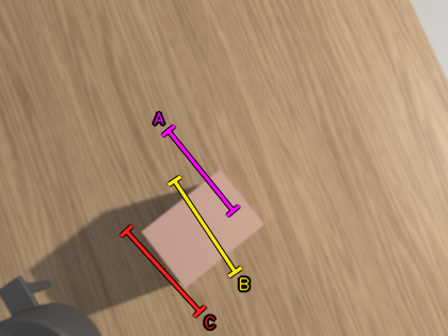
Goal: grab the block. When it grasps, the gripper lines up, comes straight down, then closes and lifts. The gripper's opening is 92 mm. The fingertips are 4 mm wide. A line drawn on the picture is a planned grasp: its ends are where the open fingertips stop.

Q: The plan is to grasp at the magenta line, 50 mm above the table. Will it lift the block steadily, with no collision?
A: No
